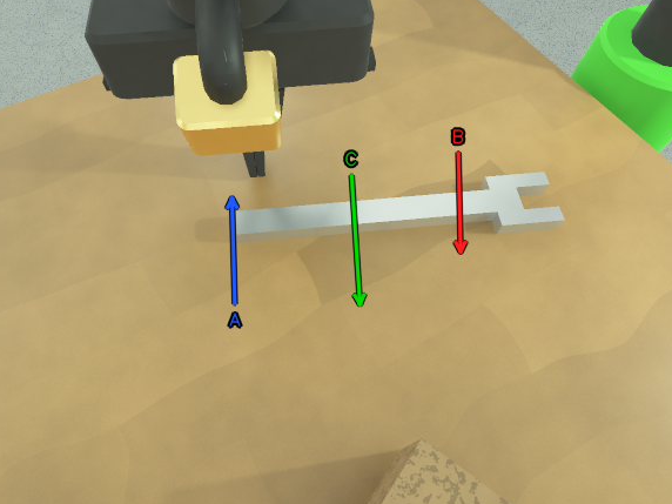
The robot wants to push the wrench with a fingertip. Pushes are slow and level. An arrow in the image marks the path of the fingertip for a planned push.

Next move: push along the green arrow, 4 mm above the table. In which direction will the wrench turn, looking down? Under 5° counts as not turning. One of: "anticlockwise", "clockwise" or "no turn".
anticlockwise

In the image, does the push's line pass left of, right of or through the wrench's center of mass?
Left of it

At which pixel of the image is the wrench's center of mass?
(407, 212)
